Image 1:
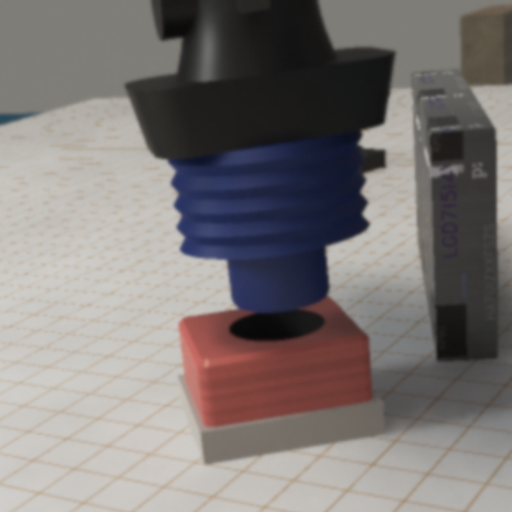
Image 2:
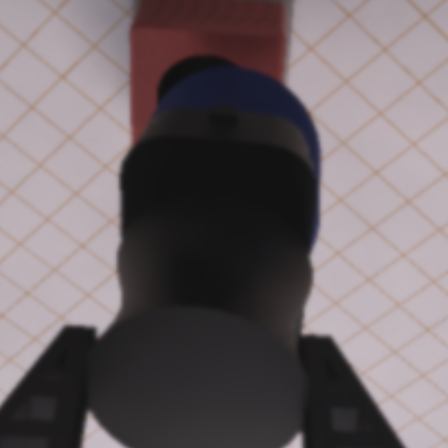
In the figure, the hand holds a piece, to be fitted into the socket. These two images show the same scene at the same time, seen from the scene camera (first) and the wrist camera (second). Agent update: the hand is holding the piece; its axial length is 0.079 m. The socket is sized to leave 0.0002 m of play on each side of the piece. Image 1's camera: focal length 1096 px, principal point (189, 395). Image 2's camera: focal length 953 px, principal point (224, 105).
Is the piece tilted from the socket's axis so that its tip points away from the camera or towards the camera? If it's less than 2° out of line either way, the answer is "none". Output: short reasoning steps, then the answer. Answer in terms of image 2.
Tip at (237, 121)
50 mm back along its center line: (214, 267)
If it were straight, that would be at (221, 264)
The difference has a component of 3.9 px away from the camera
At about 4.43 px/mm, that's 3.9 / 4.43 = 0.9 mm
Its back end leans asin(0.9 / 50) = 1° that way, so its tip points towards the camera
So: none
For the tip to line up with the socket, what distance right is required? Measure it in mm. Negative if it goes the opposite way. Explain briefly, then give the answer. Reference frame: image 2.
Tip at (237, 121), socket at (206, 99)
Gap along the axis ≈ 9.2 mm
Pushed straight in, it lands at (240, 101)
Its miss has a component of 33.8 px right
Scale that way ≈ 4.32 px/mm
Offset = 33.8 / 4.32 = 7.8 mm
So: -7.8
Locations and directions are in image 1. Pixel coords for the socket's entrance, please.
(276, 324)
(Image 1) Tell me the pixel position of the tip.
(280, 297)
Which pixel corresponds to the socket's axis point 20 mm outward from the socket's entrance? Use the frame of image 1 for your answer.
(269, 244)
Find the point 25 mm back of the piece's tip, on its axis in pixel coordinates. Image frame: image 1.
(269, 190)
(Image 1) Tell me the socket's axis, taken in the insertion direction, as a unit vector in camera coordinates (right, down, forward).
[0.11, 0.92, 0.38]
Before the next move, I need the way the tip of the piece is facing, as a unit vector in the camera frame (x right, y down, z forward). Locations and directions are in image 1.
[0.13, 0.92, 0.36]
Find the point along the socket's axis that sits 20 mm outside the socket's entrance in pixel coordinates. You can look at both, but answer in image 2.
(198, 145)
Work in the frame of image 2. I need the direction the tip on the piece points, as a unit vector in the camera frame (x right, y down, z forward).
[0.09, -0.50, 0.86]
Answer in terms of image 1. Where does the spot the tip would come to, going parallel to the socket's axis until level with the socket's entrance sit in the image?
(284, 334)
